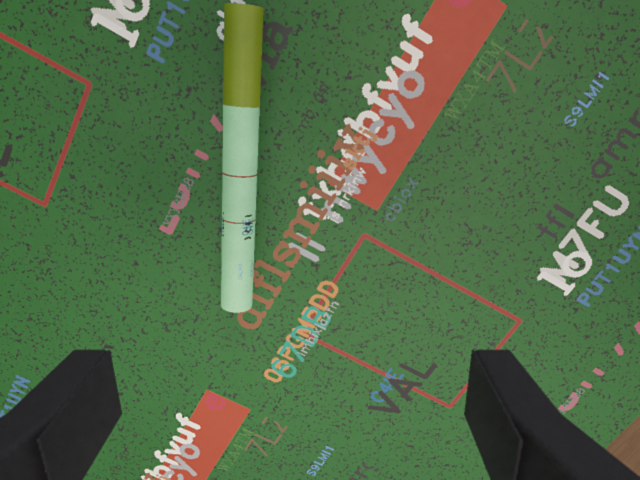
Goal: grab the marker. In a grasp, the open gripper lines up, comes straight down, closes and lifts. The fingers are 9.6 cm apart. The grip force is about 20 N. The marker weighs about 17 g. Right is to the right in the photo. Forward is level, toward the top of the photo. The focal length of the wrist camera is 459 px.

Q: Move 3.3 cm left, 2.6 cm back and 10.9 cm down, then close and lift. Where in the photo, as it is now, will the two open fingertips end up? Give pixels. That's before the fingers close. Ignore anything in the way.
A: [152, 291] and [337, 291]

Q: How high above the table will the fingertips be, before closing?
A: 0.7 cm

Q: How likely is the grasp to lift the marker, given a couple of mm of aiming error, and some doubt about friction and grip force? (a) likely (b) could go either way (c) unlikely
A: a

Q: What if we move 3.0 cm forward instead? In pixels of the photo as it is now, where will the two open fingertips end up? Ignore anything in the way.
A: [99, 284] and [480, 283]

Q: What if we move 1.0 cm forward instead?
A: [110, 350] and [471, 350]

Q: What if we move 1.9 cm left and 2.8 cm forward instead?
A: [27, 289] and [405, 288]
